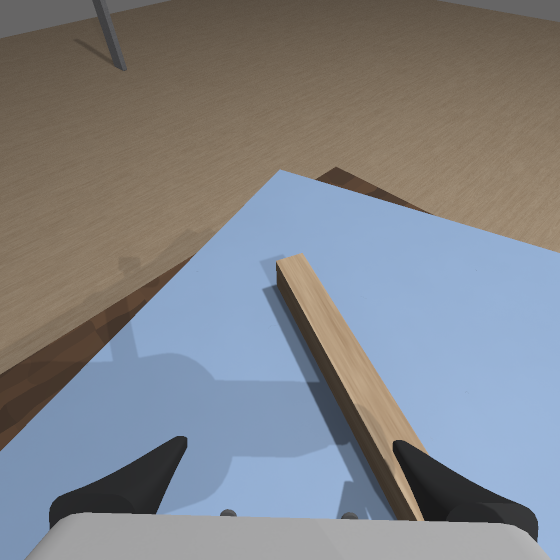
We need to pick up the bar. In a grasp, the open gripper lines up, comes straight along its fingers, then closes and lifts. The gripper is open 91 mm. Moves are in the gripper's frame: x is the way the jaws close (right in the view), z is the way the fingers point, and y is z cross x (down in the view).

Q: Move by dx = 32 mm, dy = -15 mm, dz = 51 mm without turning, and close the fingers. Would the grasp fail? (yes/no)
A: no

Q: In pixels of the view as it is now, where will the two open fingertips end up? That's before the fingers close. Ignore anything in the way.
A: (266, 372) and (423, 374)

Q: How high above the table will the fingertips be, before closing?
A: 16 mm

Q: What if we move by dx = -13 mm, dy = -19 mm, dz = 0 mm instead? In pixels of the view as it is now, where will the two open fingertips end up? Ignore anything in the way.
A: (158, 401) and (364, 404)
